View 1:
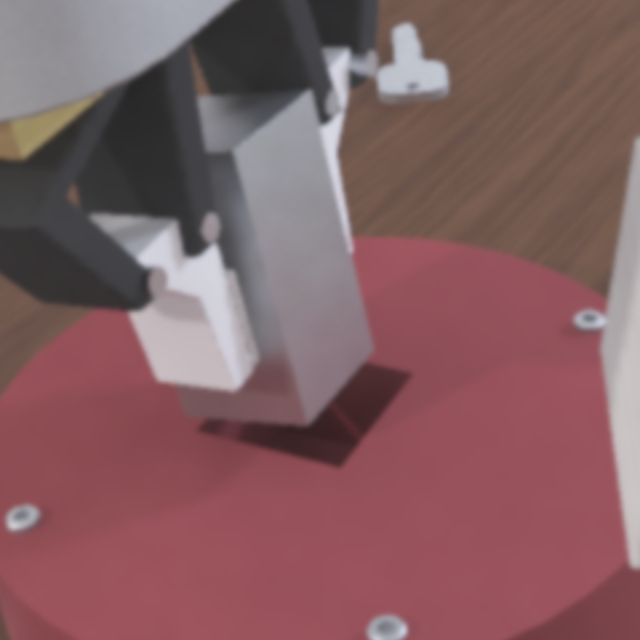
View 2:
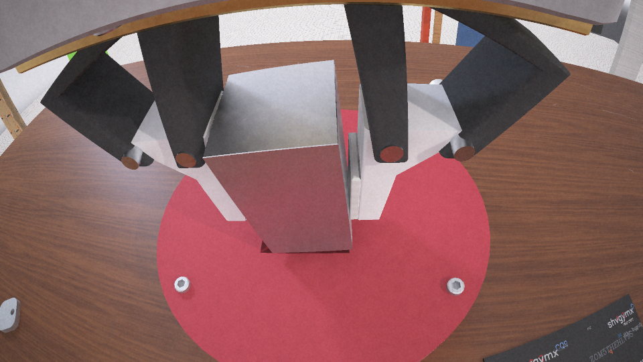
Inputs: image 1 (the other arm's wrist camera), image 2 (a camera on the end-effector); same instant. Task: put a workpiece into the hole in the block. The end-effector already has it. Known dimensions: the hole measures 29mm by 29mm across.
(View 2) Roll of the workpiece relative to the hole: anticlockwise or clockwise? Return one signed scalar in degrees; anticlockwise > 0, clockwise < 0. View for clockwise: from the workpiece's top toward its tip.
1

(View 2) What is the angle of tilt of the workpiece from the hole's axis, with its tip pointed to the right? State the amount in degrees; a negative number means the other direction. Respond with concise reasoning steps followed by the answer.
Tip at (312, 215)
30 mm back along its center line: (292, 160)
If it were straight, that would be at (301, 144)
The difference has a component of 10.6 px to the left
At about 3.96 px/mm, that's 10.6 / 3.96 = 2.7 mm
Its top leans asin(2.7 / 30) = 5° that way, so its tip points to the right
Final answer: 5

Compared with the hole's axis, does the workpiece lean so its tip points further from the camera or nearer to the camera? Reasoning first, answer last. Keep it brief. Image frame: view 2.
Tip at (312, 215)
30 mm back along its center line: (292, 160)
If it were straight, that would be at (301, 144)
The difference has a component of 12.2 px nearer to the camera
At about 2.56 px/mm, that's 12.2 / 2.56 = 4.8 mm
Its top leans asin(4.8 / 30) = 9° that way, so its tip points further from the camera
Final answer: Further

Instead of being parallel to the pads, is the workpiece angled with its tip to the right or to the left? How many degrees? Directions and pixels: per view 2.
Right, 5°

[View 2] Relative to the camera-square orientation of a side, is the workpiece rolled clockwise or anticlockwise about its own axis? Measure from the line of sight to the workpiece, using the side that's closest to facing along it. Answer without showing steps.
Clockwise

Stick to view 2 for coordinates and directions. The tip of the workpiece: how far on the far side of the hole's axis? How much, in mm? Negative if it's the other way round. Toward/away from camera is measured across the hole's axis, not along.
-3.6

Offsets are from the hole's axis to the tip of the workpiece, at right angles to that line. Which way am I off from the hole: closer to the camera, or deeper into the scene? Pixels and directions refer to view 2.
Closer to the camera.
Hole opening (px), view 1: (306, 401)
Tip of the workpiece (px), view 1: (280, 383)
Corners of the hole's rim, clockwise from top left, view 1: (275, 342), (414, 373), (340, 468), (195, 430)
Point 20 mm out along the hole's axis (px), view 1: (293, 308)
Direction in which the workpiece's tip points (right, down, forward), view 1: [0.23, 0.86, 0.45]
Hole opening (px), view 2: (306, 217)
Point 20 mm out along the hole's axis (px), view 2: (299, 176)
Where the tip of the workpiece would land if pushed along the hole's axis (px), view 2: (313, 224)
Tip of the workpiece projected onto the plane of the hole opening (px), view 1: (283, 406)

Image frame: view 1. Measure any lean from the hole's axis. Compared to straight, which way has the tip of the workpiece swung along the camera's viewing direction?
Toward the camera

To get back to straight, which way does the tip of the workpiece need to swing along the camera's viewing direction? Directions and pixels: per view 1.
Away from the camera
